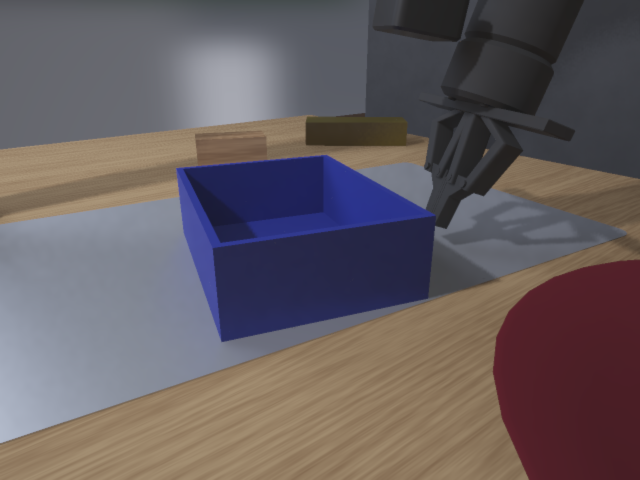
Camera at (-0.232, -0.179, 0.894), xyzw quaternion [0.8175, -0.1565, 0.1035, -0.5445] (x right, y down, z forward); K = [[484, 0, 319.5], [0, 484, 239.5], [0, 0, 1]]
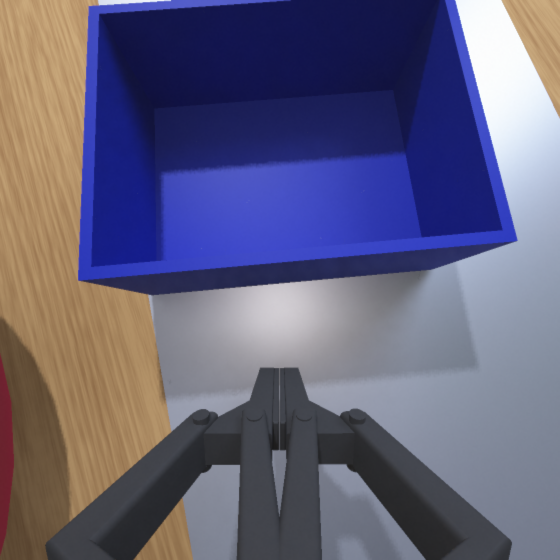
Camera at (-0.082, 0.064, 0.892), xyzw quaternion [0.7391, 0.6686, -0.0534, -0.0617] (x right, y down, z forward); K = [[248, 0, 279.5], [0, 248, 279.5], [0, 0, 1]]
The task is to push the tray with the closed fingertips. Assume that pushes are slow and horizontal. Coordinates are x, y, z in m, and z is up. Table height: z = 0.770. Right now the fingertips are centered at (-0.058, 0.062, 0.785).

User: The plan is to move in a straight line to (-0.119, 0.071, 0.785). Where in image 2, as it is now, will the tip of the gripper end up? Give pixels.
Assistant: (286, 235)

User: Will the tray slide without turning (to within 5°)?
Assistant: Yes.

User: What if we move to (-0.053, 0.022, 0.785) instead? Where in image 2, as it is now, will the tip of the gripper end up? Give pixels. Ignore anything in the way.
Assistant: (181, 403)

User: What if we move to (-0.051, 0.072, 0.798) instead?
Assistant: (308, 405)
